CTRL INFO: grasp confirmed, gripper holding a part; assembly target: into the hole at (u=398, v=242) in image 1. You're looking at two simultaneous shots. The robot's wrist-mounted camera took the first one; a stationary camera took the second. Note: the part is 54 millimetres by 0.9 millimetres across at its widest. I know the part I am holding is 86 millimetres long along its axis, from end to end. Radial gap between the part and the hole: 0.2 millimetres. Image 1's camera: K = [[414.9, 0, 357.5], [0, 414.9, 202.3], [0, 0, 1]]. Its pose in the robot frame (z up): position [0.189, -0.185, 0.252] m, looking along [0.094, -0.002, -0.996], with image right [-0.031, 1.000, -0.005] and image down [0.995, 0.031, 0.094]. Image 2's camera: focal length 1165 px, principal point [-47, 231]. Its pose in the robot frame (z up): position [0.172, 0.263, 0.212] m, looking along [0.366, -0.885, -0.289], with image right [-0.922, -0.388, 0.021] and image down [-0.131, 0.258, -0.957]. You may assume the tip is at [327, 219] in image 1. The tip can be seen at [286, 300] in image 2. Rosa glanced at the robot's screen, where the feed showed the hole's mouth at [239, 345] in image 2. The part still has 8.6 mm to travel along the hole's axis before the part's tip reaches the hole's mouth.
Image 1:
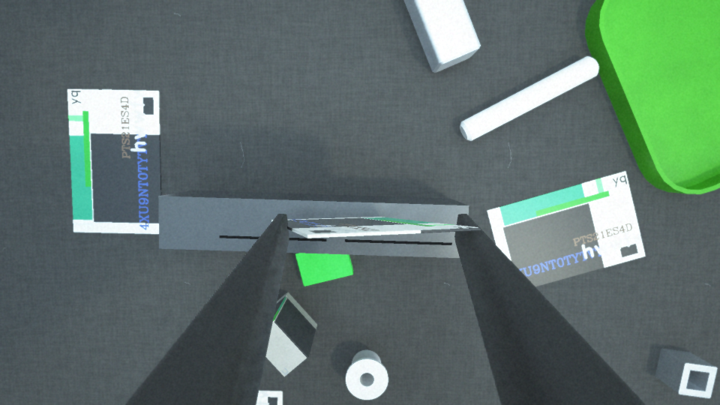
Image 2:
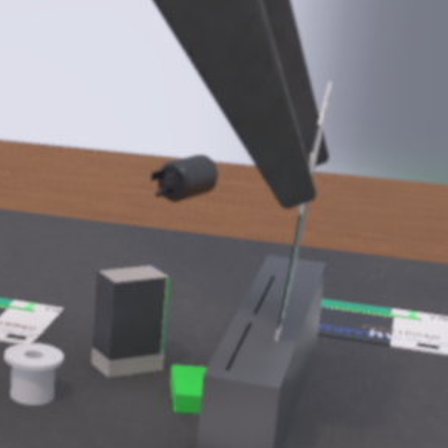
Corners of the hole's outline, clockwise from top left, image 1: [346, 239], [450, 242], [450, 245], [346, 242]
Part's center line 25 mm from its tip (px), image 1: [342, 221]
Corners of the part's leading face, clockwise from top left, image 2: [293, 263], [296, 264], [277, 339], [275, 338]
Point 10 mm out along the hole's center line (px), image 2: [241, 320]
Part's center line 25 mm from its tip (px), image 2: [295, 250]
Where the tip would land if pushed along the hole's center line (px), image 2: [283, 319]
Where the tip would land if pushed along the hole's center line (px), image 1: [329, 216]

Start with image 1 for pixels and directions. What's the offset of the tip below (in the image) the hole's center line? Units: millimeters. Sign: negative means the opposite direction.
-13

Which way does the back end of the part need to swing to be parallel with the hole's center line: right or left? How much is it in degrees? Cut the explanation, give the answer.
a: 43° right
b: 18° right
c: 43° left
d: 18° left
d

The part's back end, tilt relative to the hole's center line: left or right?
Right

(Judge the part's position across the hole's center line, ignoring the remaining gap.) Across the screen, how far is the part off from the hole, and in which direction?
35 mm to the left

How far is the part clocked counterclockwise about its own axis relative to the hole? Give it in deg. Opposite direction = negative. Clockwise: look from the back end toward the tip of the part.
2

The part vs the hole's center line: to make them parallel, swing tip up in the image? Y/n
Yes
